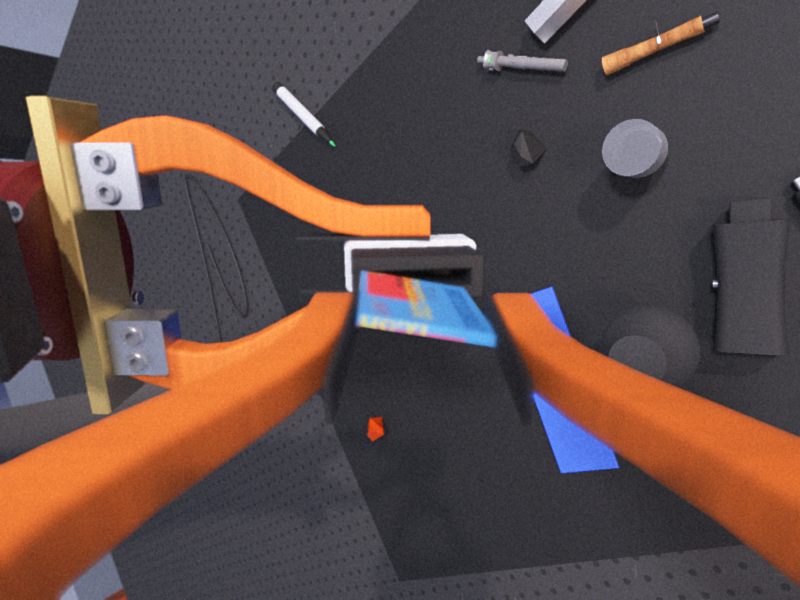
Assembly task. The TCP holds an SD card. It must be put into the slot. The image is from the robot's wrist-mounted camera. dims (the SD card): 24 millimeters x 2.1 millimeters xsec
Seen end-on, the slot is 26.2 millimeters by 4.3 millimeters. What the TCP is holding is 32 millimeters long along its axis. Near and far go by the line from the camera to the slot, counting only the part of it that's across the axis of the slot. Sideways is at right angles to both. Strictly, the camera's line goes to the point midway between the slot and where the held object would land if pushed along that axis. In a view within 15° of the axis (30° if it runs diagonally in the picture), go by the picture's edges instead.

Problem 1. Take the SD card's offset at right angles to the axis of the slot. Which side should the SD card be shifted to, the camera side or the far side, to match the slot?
The far side, 2.2 mm.
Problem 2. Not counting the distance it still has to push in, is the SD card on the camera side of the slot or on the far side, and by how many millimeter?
On the camera side, 2.2 mm.
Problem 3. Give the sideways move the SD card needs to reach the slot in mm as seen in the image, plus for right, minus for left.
+2.0 mm
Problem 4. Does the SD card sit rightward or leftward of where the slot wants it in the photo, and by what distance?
Leftward, 2.0 mm
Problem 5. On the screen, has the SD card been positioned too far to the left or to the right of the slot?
It has been positioned too far to the left.
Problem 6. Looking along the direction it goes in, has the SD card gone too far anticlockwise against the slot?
No
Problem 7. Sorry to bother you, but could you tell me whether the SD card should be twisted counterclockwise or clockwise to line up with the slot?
Counterclockwise
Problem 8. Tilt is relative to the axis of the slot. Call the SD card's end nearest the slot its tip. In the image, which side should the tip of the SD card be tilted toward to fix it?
Left
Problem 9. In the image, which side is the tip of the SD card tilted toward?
Right
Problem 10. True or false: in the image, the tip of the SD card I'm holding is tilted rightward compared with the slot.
True
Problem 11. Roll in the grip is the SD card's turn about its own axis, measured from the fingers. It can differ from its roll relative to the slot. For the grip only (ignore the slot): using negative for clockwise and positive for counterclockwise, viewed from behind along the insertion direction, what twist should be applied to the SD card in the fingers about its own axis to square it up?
11°
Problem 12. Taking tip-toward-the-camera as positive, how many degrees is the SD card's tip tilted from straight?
-2 degrees
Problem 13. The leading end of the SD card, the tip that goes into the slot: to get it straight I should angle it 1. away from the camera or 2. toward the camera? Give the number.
2
